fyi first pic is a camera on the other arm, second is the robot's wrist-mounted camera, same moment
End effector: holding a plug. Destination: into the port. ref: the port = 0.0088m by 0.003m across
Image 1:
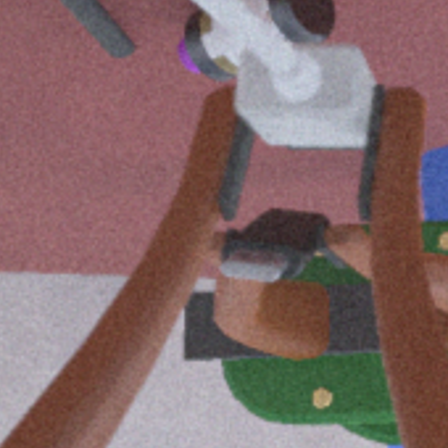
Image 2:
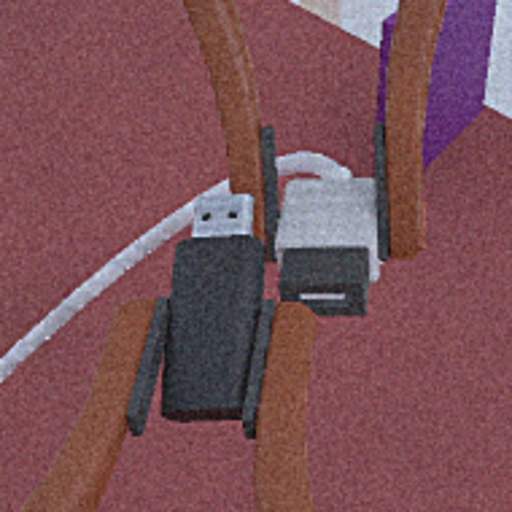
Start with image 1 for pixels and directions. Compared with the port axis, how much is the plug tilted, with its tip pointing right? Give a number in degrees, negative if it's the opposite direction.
0
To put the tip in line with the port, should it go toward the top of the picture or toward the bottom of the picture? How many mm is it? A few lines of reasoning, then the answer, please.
Tip at (249, 270), port at (331, 127)
Gap along the axis ≈ 1.2 mm
Pushed straight in, it lands at (247, 269)
Its miss has a component of 142.0 px toward the bottom of the picture
Scale that way ≈ 6.88 px/mm
Offset = 142.0 / 6.88 = 20.6 mm
So: 20.6 mm up
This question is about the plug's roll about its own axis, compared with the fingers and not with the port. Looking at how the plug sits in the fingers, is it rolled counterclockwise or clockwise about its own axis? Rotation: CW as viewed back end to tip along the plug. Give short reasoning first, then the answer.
Across its tip, its midline runs from (220, 267) to (277, 274)
Square in the fingers, that would run from (220, 272) to (277, 269)
So it's rolled about 9° counterclockwise
So: Counterclockwise
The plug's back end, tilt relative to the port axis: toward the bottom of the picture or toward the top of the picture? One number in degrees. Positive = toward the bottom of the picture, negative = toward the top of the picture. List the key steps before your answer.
Tip at (249, 270)
30 mm back along its center line: (294, 226)
If it were straight, that would be at (293, 295)
The difference has a component of 66.9 px toward the top of the picture
At about 5.95 px/mm, that's 66.9 / 5.95 = 11.2 mm
Its back end leans asin(11.2 / 30) = 22° that way, so its tip points toward the bottom of the picture
So: -22
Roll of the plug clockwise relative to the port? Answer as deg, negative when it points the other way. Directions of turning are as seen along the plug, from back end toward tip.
-6
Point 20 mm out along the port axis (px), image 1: (353, 159)
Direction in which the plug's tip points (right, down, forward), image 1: [-0.02, 0.14, -0.99]
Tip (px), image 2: (224, 198)
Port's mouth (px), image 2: (322, 300)
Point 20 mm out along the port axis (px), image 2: (308, 401)
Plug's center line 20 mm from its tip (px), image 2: (213, 333)
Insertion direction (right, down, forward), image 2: [0.03, -0.72, 0.70]
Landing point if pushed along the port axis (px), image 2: (226, 193)
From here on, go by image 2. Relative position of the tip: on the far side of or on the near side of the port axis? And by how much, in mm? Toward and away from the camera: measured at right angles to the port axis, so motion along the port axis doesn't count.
17.0 mm to the near side
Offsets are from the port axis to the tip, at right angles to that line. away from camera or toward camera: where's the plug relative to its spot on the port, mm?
toward camera, 17.0 mm
